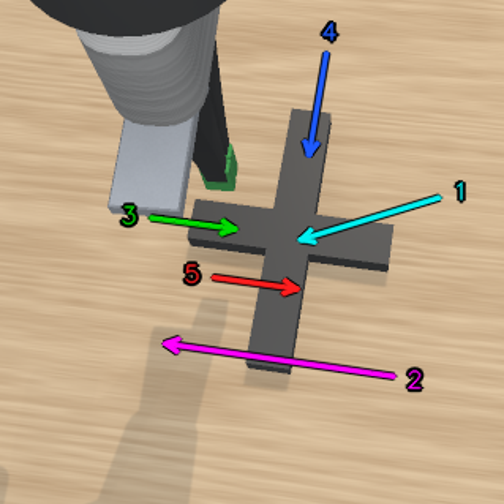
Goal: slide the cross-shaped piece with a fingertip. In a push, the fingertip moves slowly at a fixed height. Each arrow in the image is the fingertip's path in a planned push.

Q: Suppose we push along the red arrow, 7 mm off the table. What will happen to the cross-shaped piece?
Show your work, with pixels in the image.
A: The push goes from [213, 277] to [296, 288].
In the image, it goes mostly right.
The center of mass is at [291, 235].
The push's line passes below the center of mass.
Pushing right, below the center of mass, turns it counterclockwise.
Answer: It slides, and turns counterclockwise by about 20° (seen from above).
